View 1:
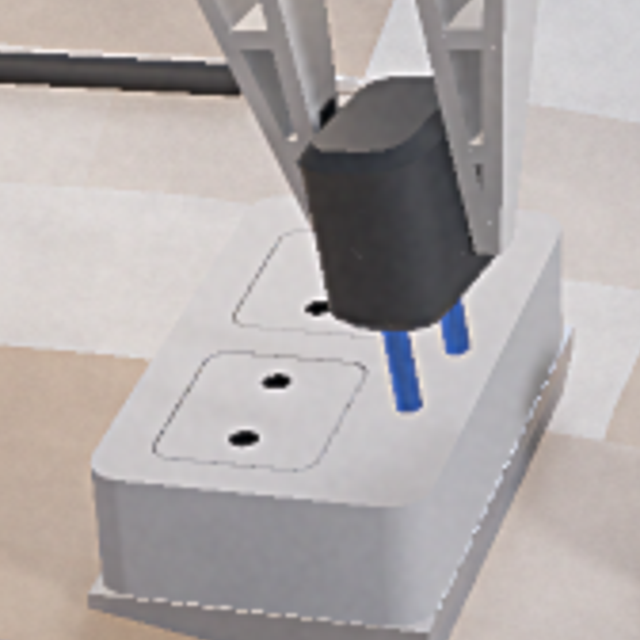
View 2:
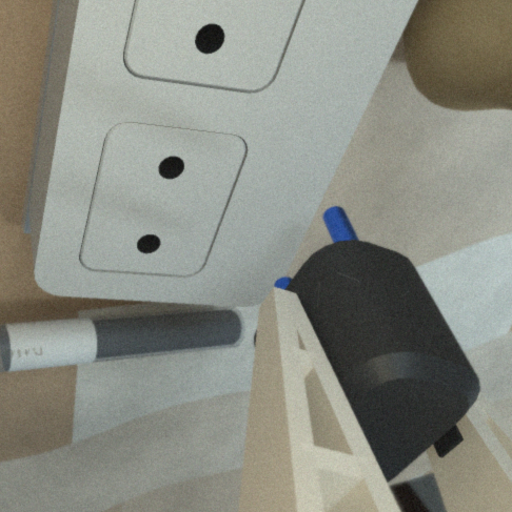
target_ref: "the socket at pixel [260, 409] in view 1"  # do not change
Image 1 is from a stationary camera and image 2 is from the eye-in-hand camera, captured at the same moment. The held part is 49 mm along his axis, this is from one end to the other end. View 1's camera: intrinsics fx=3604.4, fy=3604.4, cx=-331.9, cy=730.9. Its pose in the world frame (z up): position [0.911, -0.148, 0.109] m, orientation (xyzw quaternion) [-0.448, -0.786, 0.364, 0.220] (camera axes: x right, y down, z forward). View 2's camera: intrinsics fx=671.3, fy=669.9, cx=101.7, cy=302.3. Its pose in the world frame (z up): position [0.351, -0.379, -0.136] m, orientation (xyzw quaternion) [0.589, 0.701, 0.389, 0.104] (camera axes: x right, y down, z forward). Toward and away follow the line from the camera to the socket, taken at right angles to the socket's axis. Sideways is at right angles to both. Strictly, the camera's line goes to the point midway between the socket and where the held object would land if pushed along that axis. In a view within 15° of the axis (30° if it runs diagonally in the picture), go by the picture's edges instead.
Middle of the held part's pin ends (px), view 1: (434, 379)
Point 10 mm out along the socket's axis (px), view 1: (256, 359)
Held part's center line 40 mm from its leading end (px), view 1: (393, 162)
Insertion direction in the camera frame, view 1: [0.15, 0.81, 0.57]
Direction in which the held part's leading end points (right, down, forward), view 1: [0.27, 0.82, 0.51]
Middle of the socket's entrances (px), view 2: (159, 207)
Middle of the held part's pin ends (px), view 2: (307, 250)
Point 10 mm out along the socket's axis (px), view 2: (169, 236)
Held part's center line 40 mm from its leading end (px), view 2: (364, 395)
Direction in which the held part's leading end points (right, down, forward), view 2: [0.00, -0.65, 0.76]
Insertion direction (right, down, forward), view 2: [-0.13, -0.67, 0.73]
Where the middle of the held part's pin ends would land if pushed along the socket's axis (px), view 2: (292, 223)
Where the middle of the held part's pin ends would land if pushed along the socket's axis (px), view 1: (436, 428)

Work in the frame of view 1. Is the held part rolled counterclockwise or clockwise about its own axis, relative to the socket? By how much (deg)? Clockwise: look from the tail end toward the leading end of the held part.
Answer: Clockwise, 9.6°

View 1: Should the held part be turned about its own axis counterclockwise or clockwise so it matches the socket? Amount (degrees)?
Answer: Counterclockwise, 9.6°

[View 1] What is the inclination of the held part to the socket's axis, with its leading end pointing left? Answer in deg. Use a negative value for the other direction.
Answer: -7.3

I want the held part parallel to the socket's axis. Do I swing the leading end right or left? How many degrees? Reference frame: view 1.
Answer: Left, 7.3°

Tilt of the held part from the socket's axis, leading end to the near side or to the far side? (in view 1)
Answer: Near side

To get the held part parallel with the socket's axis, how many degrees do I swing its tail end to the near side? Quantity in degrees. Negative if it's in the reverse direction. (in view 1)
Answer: 2.4

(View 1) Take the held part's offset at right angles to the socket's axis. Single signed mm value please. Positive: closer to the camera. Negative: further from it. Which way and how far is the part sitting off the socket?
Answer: 10.0

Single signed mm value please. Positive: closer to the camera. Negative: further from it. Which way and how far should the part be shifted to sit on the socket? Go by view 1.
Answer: -10.0

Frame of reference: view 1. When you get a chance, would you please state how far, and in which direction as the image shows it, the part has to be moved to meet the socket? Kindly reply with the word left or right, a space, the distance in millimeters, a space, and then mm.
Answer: left 28.9 mm

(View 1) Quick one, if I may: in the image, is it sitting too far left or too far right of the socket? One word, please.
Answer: right
